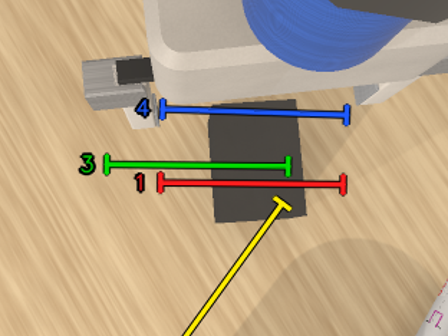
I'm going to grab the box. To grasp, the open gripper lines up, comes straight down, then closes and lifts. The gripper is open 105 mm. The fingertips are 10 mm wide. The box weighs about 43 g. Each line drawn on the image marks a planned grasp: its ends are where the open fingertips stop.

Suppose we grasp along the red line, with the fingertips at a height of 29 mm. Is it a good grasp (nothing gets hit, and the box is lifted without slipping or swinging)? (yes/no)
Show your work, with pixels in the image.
Open fingertips: (160, 182) and (343, 184)
Way in: clear.
The fingers overlap it by 32 mm from their tips.
Width at the pads: 45 mm
Once gripped, the pads press on it head-on.
Weight: about 43 g
Center of mass: (252, 165), 10 mm horizontally from the middle of where it's gripped
The pads can hold that.
Answer: yes
